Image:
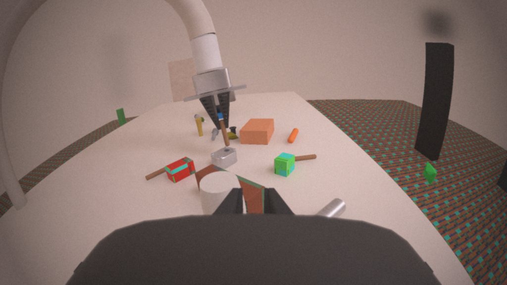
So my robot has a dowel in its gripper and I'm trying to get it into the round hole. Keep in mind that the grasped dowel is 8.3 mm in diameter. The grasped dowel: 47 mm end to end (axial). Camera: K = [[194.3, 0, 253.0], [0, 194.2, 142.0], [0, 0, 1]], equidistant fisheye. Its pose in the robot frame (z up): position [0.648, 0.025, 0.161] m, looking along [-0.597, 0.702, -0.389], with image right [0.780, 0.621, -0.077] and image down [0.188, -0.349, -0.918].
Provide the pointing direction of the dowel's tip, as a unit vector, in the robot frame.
[0.09, 0.06, -0.99]
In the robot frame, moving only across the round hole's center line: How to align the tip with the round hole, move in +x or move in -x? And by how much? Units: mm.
Unclear from this view: probably between 8 mm -x and 3 mm +x. I'd look again from closer, or from another side.
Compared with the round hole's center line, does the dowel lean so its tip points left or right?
right
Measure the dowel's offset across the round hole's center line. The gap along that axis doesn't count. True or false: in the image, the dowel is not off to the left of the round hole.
True
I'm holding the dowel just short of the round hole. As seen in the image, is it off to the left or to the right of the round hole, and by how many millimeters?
To the right, 3 mm
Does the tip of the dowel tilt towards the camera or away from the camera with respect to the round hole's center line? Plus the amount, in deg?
towards, 2°
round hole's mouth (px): [226, 150]
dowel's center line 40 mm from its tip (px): [222, 124]
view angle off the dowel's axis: 69°
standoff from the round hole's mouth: 8 mm
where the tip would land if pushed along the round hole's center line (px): [228, 150]
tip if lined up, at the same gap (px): [226, 146]
